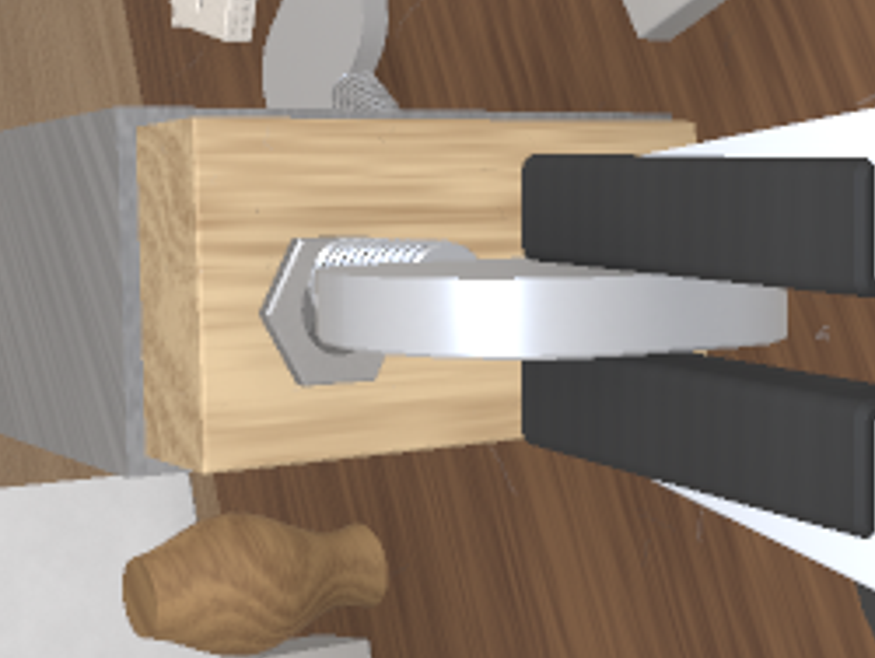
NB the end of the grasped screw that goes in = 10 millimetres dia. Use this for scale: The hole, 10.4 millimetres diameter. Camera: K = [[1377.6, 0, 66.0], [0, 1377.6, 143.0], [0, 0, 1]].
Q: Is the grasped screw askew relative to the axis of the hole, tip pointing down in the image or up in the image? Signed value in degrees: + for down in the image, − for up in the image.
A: -1
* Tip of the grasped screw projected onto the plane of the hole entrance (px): [287, 280]

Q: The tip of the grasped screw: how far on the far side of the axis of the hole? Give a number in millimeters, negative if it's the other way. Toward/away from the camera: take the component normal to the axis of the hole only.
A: -7.3

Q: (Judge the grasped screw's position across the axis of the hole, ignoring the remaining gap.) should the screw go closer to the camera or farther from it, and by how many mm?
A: farther from the camera, 7.3 mm
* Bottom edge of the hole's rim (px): [337, 355]
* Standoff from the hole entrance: 11.6 mm

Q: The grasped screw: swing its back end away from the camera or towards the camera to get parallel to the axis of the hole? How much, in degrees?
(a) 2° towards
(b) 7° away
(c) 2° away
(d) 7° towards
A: c
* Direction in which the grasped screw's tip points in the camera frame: [-0.36, 0.04, 0.93]
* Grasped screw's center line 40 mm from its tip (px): [623, 308]
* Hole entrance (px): [339, 310]
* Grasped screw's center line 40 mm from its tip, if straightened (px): [638, 296]
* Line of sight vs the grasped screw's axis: 33°
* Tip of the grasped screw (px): [346, 283]
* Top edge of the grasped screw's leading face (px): [349, 238]
